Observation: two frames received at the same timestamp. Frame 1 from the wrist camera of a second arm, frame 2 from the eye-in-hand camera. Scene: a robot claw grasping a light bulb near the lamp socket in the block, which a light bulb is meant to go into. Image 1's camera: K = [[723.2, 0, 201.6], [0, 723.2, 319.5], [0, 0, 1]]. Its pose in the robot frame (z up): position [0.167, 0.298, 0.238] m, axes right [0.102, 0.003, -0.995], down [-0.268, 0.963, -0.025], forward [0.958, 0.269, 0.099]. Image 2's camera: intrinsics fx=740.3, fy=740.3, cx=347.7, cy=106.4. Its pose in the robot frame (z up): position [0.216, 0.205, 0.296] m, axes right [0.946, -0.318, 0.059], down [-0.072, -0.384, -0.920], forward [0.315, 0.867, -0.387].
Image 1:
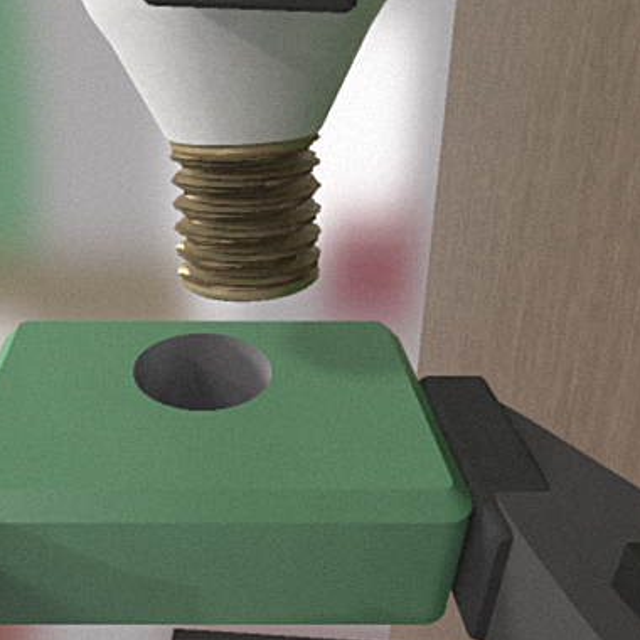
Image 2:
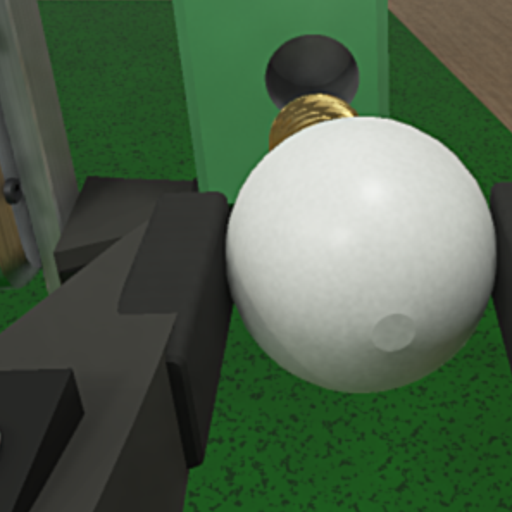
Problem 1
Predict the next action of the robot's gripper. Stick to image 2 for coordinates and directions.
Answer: Swing the light bulb's tail end 7° to the left and 4° further from the camera, pivoting on its leading end. Move the light bulb 5.6 mm nearer to the camera. Then guide it straight in.
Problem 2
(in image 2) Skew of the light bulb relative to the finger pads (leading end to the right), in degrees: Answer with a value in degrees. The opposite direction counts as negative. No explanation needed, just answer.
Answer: -11
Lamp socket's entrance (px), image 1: (202, 368)
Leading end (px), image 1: (249, 278)
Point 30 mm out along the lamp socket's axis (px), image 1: (202, 135)
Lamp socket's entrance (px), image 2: (312, 79)
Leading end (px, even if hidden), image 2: (315, 137)
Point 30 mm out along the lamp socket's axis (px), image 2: (317, 155)
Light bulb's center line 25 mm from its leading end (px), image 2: (342, 204)
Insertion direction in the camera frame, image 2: [-0.07, -0.42, 0.91]
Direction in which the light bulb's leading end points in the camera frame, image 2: [-0.19, -0.34, 0.92]
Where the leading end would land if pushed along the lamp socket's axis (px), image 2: (313, 106)
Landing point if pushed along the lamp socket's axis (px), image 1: (246, 369)
